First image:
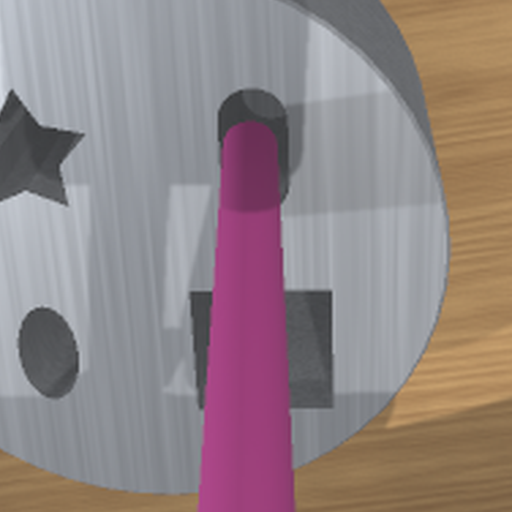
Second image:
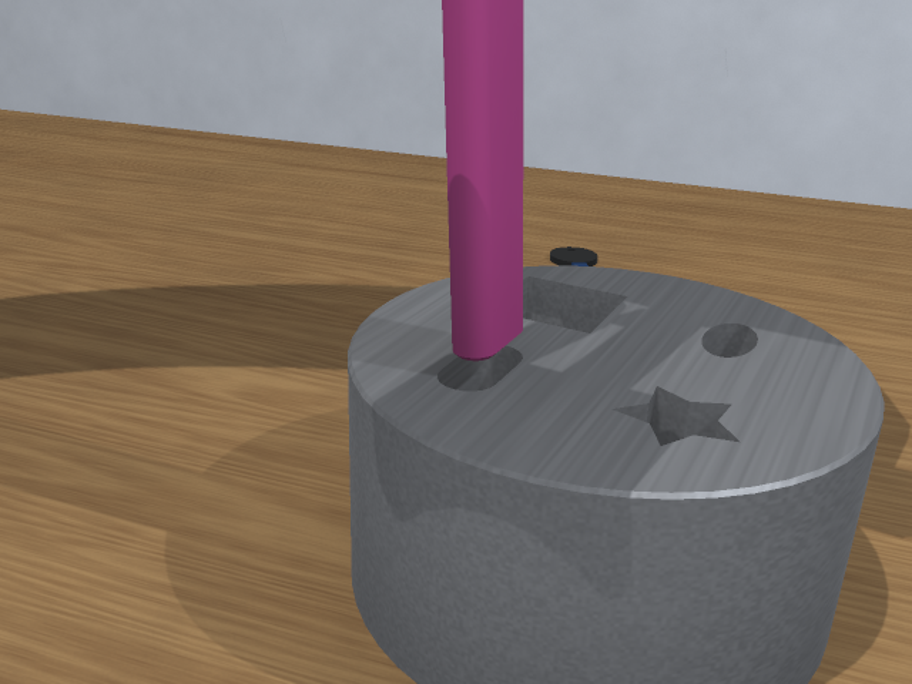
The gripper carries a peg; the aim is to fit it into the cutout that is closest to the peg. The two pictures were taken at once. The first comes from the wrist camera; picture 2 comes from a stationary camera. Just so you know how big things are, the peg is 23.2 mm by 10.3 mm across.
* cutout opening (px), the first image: (254, 152)
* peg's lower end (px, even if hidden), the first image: (251, 175)
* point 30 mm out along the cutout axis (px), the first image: (242, 219)
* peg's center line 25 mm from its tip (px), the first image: (251, 233)
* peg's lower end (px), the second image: (488, 343)
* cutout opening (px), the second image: (480, 366)
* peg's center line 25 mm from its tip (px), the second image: (487, 236)
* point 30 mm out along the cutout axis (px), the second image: (487, 238)
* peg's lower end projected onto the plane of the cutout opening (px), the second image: (487, 361)
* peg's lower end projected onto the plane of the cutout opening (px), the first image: (253, 166)

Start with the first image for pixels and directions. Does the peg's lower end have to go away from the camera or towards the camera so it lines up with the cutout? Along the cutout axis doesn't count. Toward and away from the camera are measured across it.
towards

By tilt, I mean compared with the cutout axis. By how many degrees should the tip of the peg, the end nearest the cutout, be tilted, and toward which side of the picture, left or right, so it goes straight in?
4° to the right

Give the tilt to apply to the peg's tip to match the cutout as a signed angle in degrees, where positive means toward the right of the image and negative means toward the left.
+4°
